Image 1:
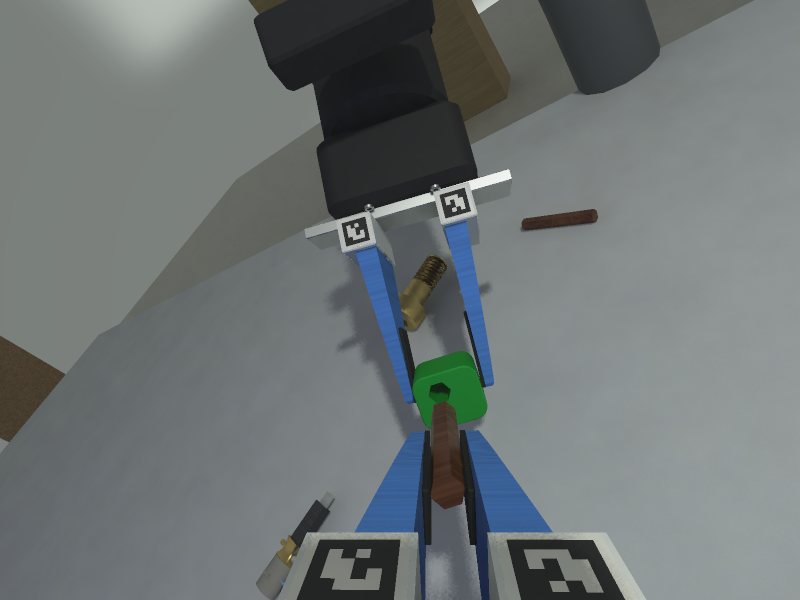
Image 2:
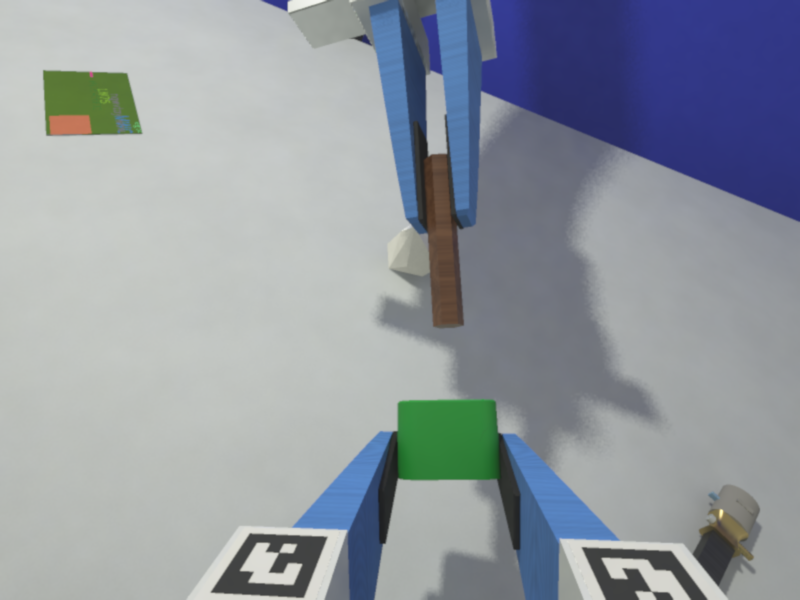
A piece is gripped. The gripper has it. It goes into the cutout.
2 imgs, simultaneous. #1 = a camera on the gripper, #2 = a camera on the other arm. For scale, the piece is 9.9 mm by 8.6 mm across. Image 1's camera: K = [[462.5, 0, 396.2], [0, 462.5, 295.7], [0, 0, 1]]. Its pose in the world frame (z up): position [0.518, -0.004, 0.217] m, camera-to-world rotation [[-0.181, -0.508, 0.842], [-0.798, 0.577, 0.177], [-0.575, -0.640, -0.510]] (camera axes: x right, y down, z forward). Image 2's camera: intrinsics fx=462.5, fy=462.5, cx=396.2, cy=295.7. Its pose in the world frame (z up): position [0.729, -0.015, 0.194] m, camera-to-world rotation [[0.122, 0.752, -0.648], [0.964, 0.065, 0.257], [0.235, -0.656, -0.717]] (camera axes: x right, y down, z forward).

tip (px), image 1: (443,413)
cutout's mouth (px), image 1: (439,392)
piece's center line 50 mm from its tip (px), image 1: (446,477)
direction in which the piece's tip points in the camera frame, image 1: [0.08, -0.11, 0.99]
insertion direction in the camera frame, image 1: [0.08, -0.19, 0.98]
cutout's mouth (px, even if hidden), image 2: (456,401)
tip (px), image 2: (448,326)
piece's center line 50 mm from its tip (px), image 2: (439,181)
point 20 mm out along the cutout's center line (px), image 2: (453,336)
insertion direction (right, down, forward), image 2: [0.01, 0.96, -0.28]
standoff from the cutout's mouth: 23 mm
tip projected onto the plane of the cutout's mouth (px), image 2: (451,401)
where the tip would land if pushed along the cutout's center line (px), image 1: (442,389)
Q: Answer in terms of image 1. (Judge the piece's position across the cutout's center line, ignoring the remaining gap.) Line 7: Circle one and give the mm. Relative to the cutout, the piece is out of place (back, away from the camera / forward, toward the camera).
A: Forward, toward the camera, 1 mm
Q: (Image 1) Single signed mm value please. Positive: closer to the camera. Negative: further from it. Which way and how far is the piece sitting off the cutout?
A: 1
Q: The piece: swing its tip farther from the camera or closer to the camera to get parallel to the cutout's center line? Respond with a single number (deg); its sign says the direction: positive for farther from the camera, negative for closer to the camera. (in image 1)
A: -4
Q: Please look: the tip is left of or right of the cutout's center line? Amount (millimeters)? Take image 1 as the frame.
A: right, 1 mm
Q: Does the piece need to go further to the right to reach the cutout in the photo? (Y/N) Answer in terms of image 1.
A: N
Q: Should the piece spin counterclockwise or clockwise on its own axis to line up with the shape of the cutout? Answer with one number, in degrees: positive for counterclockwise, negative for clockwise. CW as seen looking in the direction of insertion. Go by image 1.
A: -2
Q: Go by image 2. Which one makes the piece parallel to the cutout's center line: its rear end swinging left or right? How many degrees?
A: right, 1 degree
